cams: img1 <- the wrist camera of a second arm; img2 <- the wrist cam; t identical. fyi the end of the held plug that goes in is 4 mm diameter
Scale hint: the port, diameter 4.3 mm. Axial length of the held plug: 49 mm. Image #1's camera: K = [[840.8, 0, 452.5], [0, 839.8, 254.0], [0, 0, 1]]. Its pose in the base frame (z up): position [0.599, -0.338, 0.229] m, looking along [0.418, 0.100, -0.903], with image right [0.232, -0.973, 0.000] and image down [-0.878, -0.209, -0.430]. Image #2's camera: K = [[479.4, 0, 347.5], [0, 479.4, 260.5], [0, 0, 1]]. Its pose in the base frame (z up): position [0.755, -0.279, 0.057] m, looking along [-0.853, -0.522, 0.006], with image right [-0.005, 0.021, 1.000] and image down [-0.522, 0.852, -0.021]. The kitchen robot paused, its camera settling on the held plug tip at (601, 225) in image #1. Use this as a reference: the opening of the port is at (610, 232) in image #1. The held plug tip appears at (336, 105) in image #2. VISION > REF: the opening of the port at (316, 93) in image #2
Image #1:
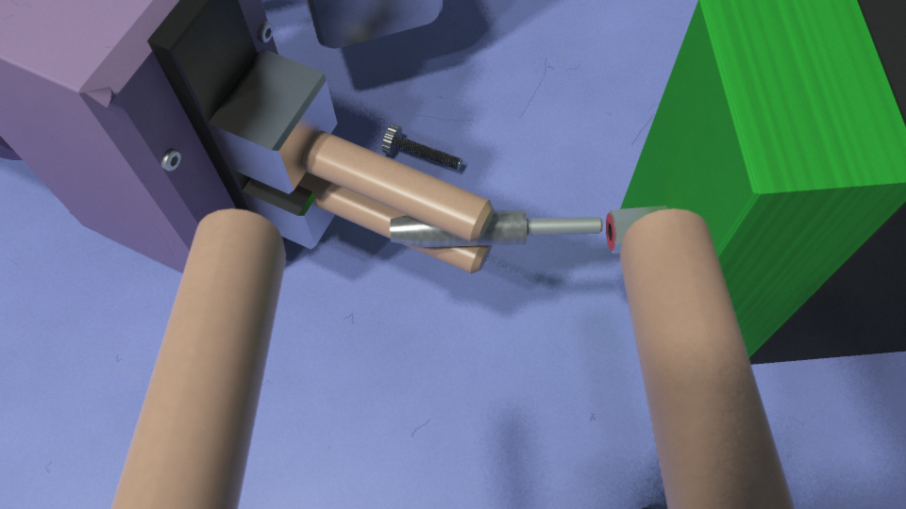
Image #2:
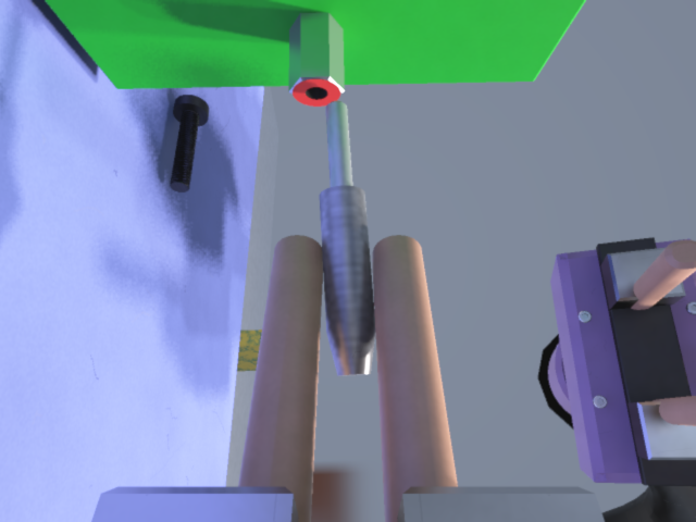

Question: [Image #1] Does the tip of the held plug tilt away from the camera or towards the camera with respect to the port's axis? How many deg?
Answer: away, 1 degree
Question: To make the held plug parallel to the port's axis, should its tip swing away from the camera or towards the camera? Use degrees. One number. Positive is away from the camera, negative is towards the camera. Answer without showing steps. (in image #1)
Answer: -1
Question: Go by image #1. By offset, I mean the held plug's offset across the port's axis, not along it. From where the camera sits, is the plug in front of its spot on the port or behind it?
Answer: in front
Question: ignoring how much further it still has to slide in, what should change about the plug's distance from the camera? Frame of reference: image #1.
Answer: make it farther
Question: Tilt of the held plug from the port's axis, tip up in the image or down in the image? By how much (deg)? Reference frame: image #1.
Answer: down, 3 degrees
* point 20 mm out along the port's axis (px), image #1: (526, 238)
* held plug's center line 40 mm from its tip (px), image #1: (429, 229)
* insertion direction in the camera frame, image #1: [1.00, -0.08, 0.04]
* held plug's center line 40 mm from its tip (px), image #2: (350, 319)
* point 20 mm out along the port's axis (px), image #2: (317, 193)
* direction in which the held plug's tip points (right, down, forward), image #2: [-0.07, -0.96, 0.26]
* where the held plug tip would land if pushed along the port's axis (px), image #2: (335, 92)
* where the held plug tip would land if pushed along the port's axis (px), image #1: (612, 224)
